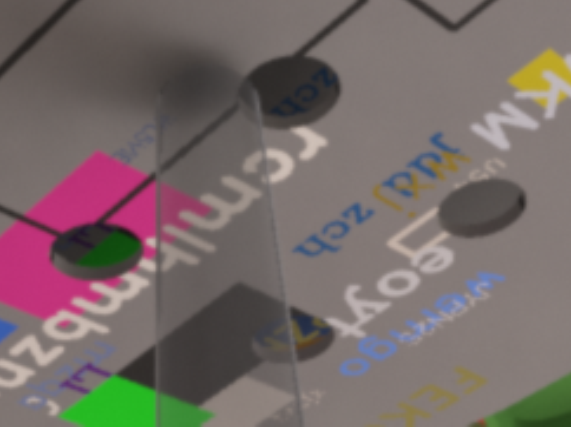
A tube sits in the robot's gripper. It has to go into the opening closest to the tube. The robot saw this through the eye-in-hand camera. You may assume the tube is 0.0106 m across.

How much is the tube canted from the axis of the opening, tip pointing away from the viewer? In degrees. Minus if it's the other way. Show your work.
If it were straight, the tube would be seen about 47° from end-on
It's seen about 41° from end-on
Its back end leans 47 - 41 = 6° toward the viewer, so its tip points away from the viewer
Answer: 6

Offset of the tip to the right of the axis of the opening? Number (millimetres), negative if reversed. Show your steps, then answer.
Tip at (207, 100), opening at (289, 93)
Gap along the axis ≈ 2.0 mm
Pushed straight in, it lands at (205, 86)
Its miss has a component of 81.8 px to the left
Scale that way ≈ 9.41 px/mm
Offset = 81.8 / 9.41 = 8.7 mm
Answer: -8.7
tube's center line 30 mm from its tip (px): (226, 366)
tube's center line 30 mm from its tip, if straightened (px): (234, 392)
